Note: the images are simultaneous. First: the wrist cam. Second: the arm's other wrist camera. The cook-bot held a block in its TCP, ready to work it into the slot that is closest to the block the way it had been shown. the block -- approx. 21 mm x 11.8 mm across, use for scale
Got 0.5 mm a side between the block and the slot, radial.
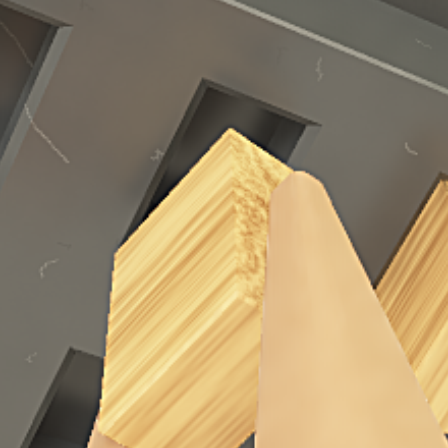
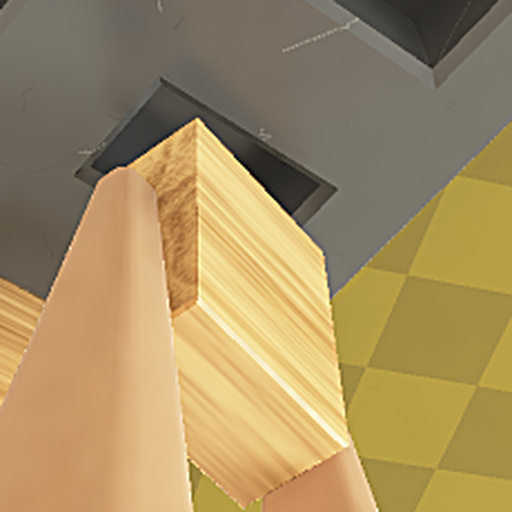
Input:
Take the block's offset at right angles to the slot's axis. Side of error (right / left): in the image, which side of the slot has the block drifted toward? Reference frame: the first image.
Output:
Left
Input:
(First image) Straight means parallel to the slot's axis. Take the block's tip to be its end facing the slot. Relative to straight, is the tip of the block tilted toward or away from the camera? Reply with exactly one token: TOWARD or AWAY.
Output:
TOWARD
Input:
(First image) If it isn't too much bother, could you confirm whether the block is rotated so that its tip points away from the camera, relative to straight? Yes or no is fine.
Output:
No
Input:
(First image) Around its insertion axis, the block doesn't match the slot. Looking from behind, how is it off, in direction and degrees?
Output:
Clockwise by 14°
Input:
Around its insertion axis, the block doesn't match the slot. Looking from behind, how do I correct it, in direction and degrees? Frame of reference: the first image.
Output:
Counter-clockwise by 14°
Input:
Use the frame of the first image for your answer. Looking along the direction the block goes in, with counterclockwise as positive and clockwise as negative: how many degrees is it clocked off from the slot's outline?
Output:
-14°
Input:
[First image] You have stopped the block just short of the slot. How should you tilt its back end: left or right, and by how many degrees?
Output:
Right, 2°
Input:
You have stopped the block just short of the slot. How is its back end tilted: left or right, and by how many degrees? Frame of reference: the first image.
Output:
Left, 2°
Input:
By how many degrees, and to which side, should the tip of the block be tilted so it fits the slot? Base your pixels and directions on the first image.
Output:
2° to the left
